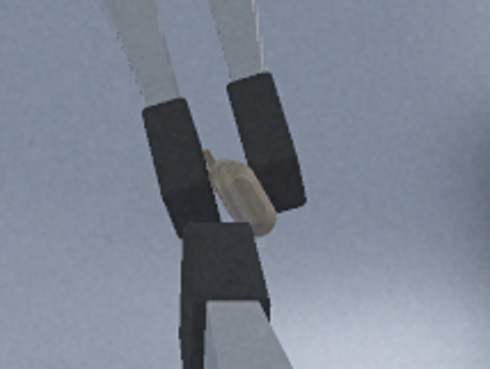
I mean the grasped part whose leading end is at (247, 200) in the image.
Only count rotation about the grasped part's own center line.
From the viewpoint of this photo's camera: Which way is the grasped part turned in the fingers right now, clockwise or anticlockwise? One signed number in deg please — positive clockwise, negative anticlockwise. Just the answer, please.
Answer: -14

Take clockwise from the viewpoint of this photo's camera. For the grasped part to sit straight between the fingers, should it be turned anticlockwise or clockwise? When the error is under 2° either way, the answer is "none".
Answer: clockwise

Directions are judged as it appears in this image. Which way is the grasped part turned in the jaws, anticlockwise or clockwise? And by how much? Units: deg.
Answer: 14° anticlockwise
